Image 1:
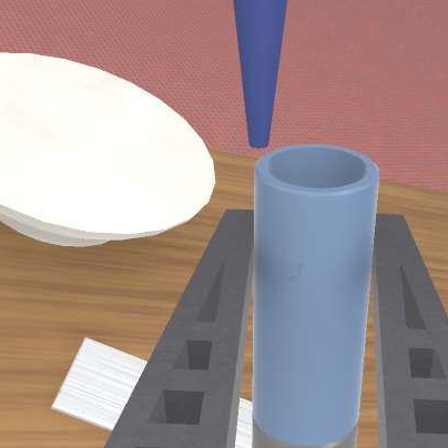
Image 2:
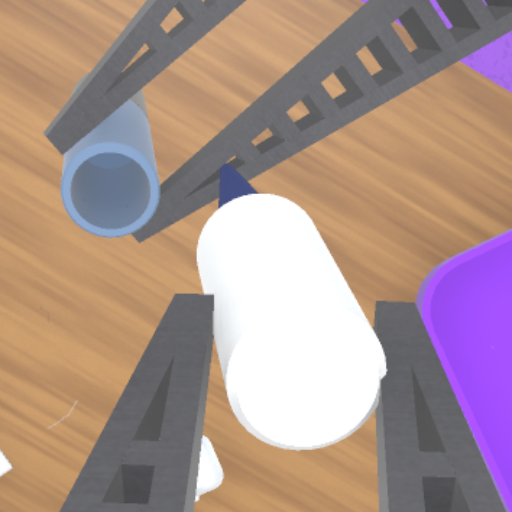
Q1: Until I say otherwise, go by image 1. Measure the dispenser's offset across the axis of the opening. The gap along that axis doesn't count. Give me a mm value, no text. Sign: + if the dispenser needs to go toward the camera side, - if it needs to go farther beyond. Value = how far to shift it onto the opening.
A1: -19.3
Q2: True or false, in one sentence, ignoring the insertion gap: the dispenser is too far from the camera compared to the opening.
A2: False, it is not too far from the camera.
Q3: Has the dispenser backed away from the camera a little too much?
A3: No
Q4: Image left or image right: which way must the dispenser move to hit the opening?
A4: Image right
